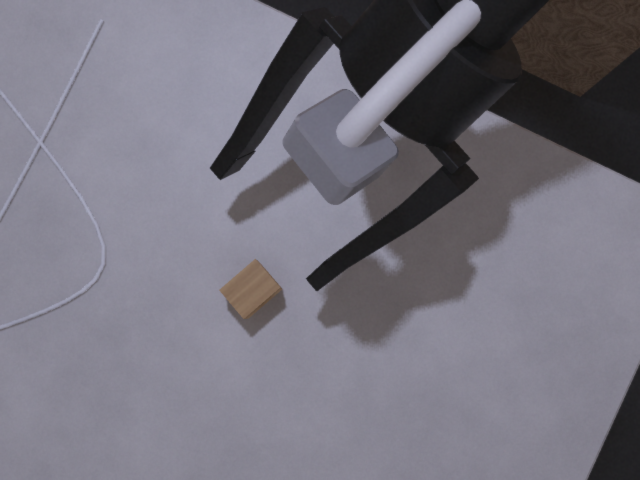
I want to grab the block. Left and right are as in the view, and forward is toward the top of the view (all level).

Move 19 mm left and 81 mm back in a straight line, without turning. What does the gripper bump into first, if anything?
Nothing
